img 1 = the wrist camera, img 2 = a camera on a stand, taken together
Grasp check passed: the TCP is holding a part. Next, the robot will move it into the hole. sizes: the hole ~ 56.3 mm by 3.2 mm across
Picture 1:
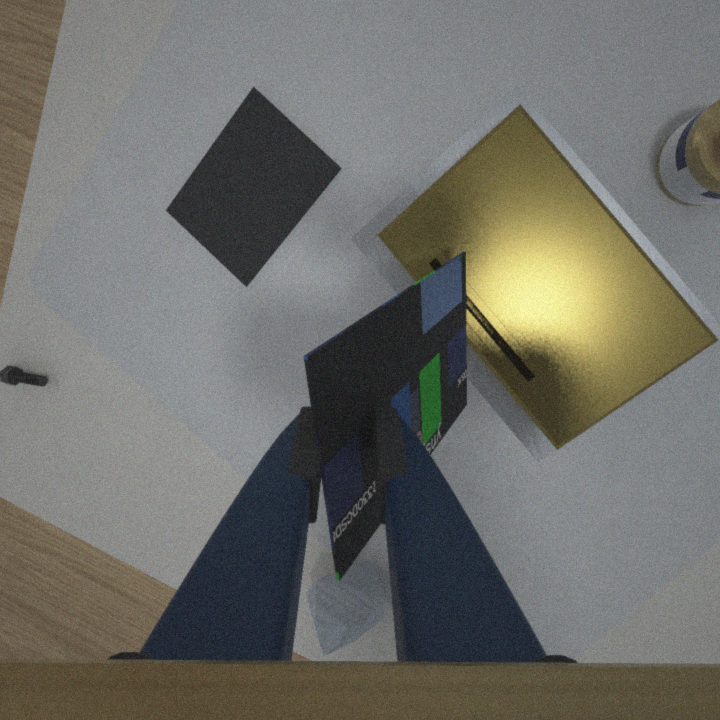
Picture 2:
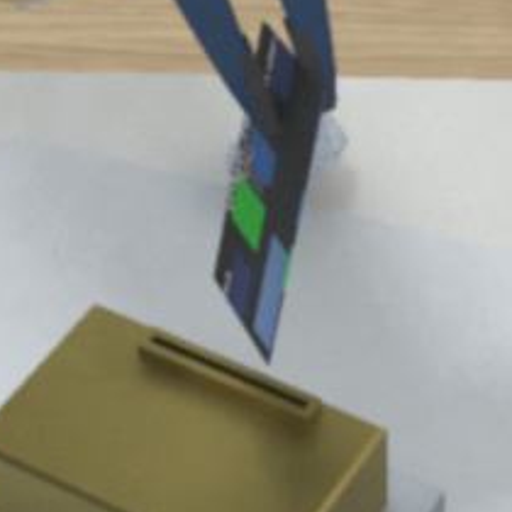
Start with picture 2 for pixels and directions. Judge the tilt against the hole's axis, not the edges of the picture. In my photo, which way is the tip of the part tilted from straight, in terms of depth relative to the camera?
Toward the camera

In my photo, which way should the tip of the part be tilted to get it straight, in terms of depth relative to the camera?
Away from the camera

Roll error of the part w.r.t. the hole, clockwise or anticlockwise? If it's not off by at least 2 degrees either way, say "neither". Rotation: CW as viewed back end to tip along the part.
clockwise

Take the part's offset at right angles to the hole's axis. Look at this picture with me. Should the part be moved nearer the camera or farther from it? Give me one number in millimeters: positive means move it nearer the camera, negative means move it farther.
+4.0 mm
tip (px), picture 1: [465, 332]
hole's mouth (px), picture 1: [481, 319]
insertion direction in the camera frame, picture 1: [0.21, -0.16, 0.97]
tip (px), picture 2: [240, 320]
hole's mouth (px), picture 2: [228, 371]
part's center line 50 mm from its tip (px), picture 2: [270, 169]
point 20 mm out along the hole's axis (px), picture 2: [224, 326]
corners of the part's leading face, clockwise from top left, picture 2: [214, 280], [216, 280], [268, 363], [265, 363]
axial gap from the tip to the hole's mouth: 18.0 mm
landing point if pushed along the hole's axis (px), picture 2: [243, 360]
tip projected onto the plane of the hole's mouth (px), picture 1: [465, 327]

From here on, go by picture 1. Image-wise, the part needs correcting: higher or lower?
Higher

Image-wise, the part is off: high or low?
Low
